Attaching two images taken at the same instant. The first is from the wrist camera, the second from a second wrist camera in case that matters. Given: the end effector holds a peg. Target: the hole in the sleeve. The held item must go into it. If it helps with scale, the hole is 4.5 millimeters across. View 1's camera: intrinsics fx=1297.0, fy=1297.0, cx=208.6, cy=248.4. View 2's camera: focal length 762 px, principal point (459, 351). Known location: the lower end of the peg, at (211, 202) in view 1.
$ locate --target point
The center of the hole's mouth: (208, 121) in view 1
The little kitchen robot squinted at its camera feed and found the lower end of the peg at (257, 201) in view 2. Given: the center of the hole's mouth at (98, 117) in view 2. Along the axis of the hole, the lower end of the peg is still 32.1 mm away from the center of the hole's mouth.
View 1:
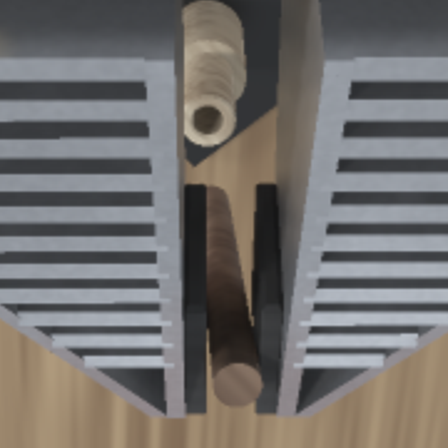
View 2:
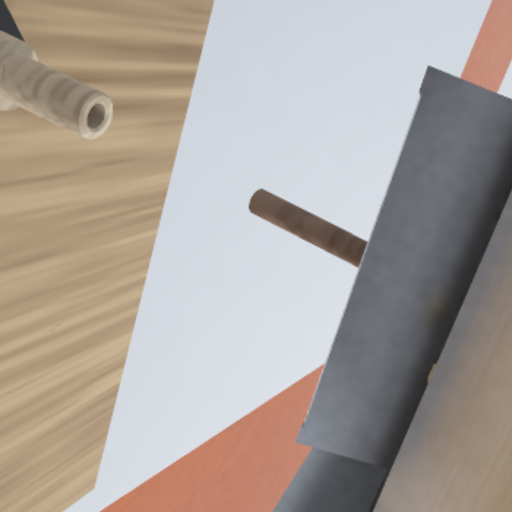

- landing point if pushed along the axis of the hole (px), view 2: (82, 117)
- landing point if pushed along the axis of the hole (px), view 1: (209, 97)
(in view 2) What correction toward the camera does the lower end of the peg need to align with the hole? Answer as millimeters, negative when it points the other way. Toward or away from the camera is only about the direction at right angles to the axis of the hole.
-3.6
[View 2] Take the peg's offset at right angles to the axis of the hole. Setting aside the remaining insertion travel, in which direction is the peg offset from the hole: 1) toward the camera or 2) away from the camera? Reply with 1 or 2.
1
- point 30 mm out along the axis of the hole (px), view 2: (257, 192)
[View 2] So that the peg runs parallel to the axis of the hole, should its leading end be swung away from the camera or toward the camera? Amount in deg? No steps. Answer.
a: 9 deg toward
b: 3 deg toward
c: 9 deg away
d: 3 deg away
a
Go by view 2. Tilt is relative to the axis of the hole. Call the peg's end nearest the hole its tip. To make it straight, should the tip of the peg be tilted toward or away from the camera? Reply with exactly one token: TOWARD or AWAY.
TOWARD
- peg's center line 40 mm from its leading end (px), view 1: (231, 342)
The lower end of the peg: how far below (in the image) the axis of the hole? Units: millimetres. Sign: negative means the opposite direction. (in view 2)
1.2
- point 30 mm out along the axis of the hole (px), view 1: (209, 221)
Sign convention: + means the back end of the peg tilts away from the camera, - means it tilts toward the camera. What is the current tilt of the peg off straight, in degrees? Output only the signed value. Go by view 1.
-9
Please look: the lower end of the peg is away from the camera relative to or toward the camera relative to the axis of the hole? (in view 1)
toward
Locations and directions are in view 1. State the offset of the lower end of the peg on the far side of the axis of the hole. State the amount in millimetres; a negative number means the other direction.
-3.7
